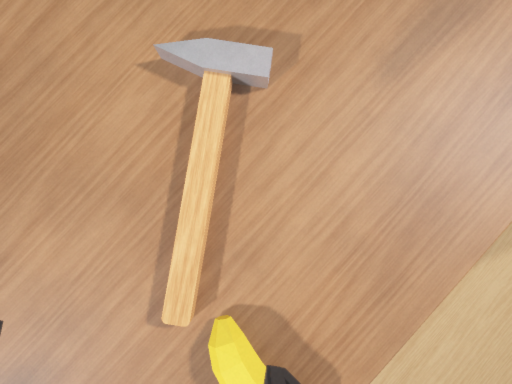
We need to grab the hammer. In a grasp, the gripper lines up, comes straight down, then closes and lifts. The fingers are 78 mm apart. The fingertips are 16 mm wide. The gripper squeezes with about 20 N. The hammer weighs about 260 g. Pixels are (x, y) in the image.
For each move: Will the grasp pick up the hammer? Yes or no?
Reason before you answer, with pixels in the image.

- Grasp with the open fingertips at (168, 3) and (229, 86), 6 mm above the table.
Way in: a finger hits the hammer at (237, 72).
Answer: No
